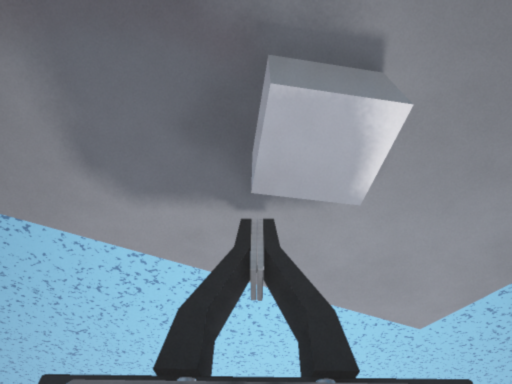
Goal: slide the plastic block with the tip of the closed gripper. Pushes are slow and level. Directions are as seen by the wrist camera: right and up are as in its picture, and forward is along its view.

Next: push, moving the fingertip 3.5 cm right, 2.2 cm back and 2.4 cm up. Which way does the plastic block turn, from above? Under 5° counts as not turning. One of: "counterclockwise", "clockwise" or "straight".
counterclockwise

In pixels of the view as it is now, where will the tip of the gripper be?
[346, 182]
